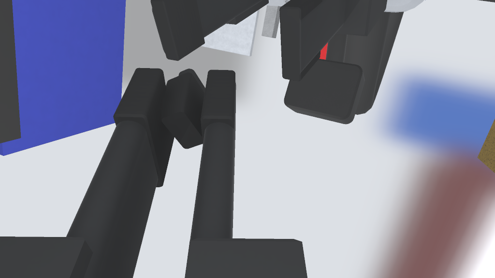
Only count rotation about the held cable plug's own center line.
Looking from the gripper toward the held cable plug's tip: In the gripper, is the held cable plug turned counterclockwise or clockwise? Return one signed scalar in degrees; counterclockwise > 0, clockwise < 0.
26

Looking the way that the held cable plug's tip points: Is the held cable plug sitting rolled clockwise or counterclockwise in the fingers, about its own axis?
counterclockwise

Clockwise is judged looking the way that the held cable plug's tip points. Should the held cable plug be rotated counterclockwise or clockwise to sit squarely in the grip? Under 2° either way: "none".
clockwise

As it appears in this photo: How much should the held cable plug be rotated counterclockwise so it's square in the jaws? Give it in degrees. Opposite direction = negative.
-26
